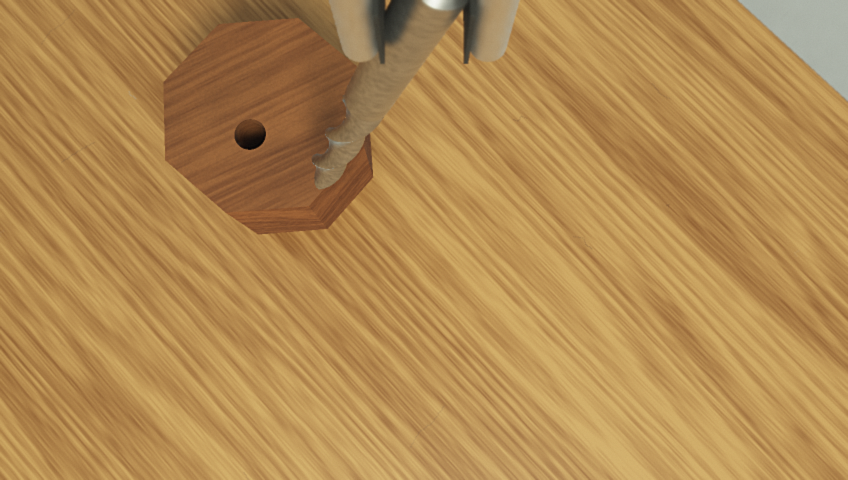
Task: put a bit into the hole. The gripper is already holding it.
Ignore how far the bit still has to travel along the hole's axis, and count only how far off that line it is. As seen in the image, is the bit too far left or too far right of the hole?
Too far right
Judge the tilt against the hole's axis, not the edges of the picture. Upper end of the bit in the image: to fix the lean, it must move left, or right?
left
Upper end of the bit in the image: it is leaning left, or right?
right
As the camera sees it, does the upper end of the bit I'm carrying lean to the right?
Yes
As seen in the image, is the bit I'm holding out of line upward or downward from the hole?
downward
